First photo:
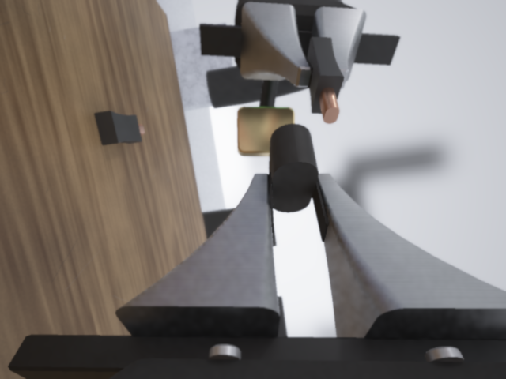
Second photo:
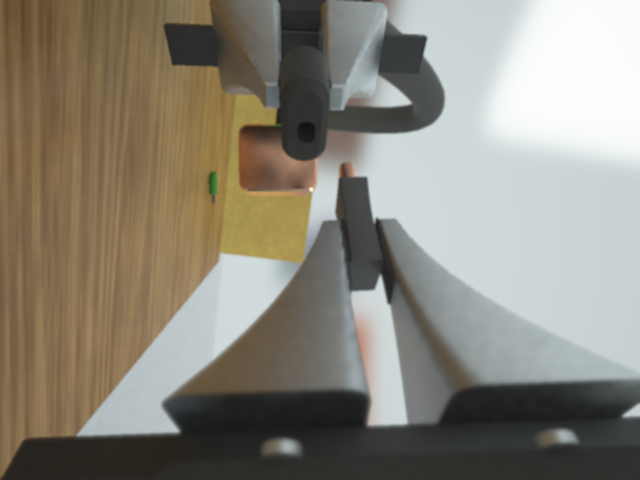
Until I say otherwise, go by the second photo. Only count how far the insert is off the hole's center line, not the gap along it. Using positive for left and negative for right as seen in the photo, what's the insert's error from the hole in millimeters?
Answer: -12 mm
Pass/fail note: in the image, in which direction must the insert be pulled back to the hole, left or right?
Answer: Left
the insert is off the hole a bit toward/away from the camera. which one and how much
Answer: away, 14 mm
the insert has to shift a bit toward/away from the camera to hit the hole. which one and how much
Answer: toward, 14 mm
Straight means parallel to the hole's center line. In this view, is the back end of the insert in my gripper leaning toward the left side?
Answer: No
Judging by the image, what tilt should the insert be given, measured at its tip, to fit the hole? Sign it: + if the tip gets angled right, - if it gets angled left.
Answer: 2°
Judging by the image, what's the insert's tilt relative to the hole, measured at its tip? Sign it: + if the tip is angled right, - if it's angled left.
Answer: -2°
